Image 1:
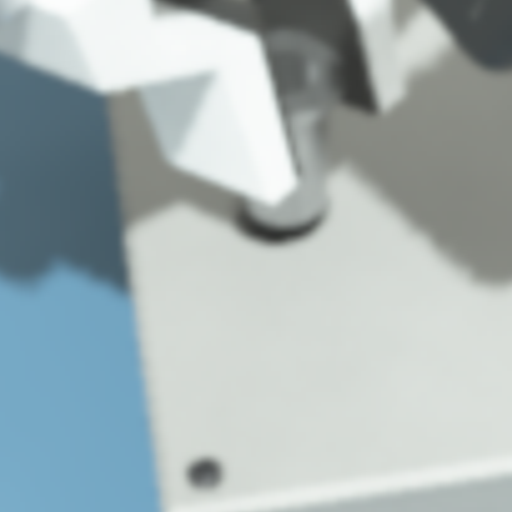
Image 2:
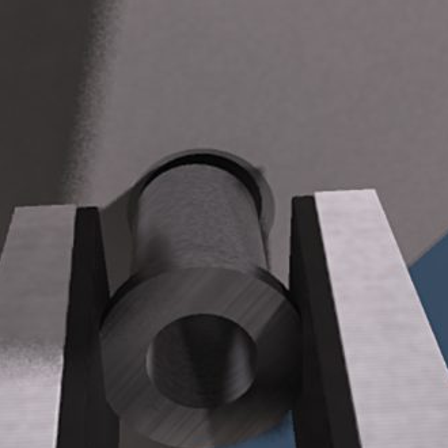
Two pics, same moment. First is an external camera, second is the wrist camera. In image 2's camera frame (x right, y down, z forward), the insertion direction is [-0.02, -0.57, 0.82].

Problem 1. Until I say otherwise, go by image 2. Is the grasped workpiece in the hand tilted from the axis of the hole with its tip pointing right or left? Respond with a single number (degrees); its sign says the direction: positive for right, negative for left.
0
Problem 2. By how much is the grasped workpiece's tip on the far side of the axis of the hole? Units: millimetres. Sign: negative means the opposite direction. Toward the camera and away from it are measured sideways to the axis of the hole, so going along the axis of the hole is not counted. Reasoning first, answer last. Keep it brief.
Image 2: tip at (195, 221), hole at (200, 213)
Image 1: tip at (285, 194), hole at (279, 210)
Let g be the gap along the axis, d the offset away from image 2's camera, and s the offset to the right in image 2
s ≈ -0.5 mm
In image 2 it looks 0.6 mm out along the axis: 0.54 g + 0.84 d = 0.6
In image 1 it looks 1.0 mm across the axis (right is positive): -0.69 d - 0.73 s = 1.0
Solving: g = 2.5 mm, d = -0.9 mm
Answer: -0.9
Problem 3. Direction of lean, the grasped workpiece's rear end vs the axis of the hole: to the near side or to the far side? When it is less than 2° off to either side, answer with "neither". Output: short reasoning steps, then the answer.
Tip at (195, 221)
20 mm back along its center line: (201, 349)
If it were straight, that would be at (205, 383)
The difference has a component of 32.1 px to the near side
At about 11.42 px/mm, that's 32.1 / 11.42 = 2.8 mm
Its rear end leans asin(2.8 / 20) = 8° that way, so its tip points to the far side
Answer: near side
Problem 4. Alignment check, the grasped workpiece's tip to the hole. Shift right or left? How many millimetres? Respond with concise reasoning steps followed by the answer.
Tip at (195, 221), hole at (200, 213)
Gap along the axis ≈ 2.7 mm
Pushed straight in, it lands at (194, 204)
Its miss has a component of 5.7 px left
Scale that way ≈ 11.65 px/mm
Offset = 5.7 / 11.65 = 0.5 mm
Answer: right, 0.5 mm
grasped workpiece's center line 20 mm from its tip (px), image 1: (285, 81)
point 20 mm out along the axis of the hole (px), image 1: (261, 87)
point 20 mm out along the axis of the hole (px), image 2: (211, 367)
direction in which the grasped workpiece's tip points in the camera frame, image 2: [-0.01, -0.45, 0.89]
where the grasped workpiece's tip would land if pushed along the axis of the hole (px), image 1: (287, 210)
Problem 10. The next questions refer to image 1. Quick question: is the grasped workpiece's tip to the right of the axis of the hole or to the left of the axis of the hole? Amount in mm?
right, 1.0 mm
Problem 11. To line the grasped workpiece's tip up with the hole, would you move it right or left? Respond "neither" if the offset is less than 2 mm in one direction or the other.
neither
